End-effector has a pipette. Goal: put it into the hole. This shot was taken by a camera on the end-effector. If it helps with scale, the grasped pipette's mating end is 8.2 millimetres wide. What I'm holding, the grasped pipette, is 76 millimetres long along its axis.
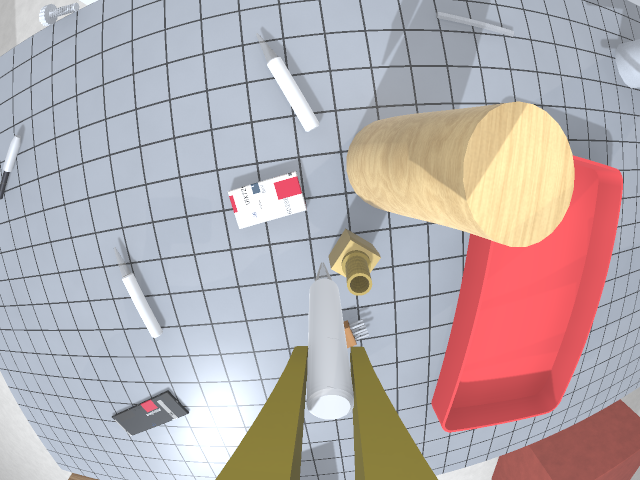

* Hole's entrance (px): (359, 284)
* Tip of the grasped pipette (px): (322, 264)
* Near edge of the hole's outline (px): (359, 275)
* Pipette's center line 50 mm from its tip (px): (326, 336)
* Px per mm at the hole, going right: 1.9
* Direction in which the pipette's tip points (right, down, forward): [-0.02, -0.33, 0.94]
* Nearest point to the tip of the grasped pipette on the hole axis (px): (364, 315)
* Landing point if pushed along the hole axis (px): (323, 239)
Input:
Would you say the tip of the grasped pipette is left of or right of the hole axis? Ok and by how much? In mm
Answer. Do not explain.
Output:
Left, 16.3 mm
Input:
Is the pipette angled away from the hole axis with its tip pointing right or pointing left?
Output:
Left
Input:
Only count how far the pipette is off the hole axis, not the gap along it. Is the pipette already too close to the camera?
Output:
Yes
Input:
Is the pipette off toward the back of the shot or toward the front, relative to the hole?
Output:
Toward the front
